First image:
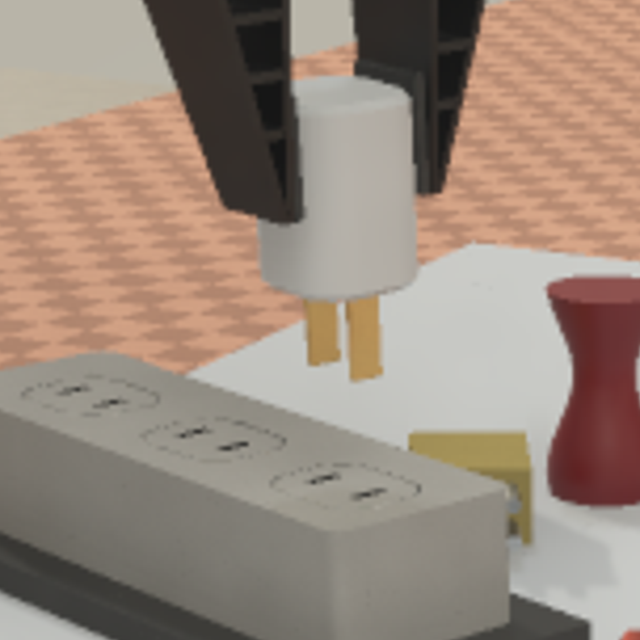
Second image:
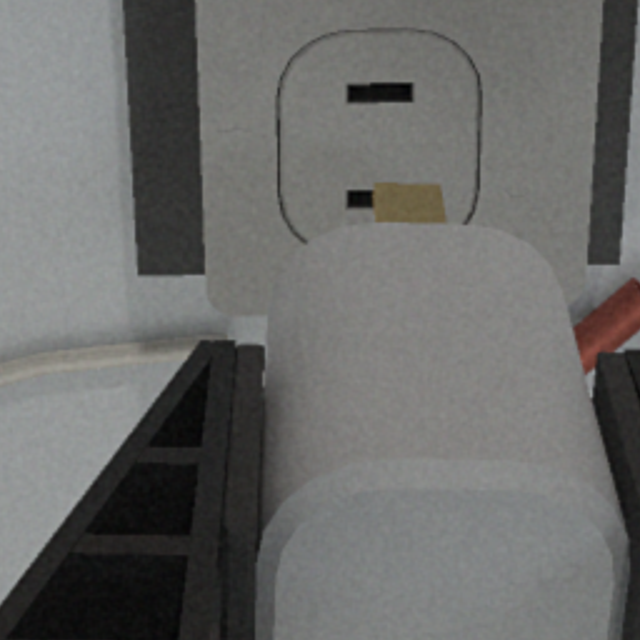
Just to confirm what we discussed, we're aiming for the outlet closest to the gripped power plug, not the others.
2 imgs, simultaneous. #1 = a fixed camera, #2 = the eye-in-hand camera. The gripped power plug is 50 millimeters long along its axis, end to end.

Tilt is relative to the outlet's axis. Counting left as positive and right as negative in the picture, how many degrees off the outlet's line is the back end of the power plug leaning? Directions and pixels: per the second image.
2°
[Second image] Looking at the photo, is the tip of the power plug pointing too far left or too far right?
It's pointing too far right.
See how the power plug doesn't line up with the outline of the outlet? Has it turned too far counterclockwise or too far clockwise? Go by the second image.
clockwise
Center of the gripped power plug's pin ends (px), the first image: (345, 371)
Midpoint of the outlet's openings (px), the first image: (345, 486)
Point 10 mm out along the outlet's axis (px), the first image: (343, 433)
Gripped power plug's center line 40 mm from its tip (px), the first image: (332, 147)
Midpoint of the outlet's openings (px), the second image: (379, 146)
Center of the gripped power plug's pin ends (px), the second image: (403, 247)
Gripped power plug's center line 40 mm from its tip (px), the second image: (432, 529)
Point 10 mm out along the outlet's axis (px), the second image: (385, 190)
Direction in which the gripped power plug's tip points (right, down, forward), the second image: [-0.03, -0.38, 0.93]
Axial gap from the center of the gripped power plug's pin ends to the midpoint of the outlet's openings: 21.4 mm
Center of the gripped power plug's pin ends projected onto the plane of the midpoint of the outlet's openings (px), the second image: (387, 147)
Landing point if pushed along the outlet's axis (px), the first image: (349, 485)
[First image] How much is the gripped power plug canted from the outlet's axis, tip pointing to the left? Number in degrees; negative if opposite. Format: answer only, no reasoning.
-1
